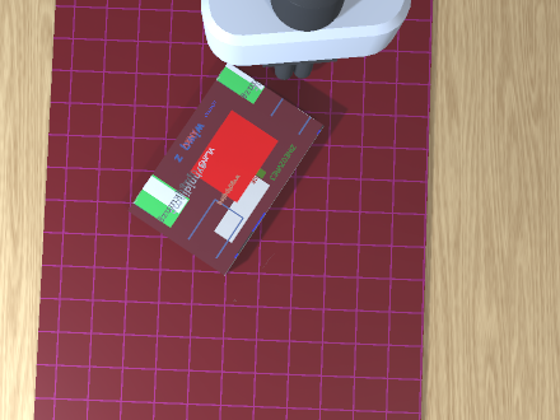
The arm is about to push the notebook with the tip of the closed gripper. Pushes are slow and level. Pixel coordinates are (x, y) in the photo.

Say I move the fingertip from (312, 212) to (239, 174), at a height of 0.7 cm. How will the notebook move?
It slides along with almost no turn.
